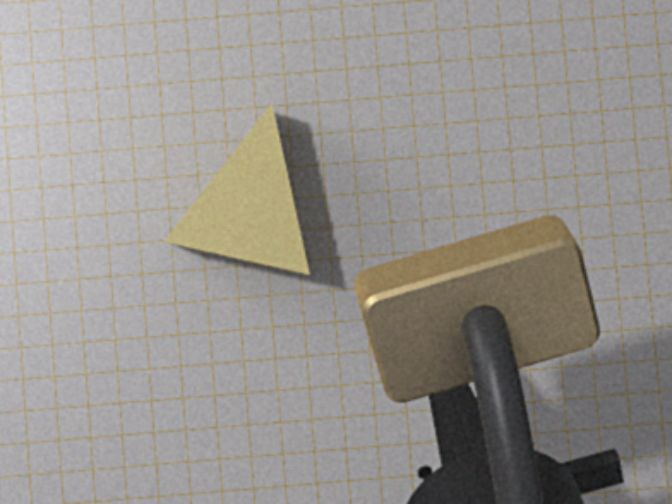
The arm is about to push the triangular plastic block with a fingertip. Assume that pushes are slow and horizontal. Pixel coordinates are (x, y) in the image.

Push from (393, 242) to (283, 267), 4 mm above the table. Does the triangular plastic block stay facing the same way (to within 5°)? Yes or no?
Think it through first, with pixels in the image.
In the image, it goes mostly left.
The center of mass is at (250, 208).
The push's line passes below the center of mass.
Pushing left, below the center of mass, turns it clockwise.
Answer: No
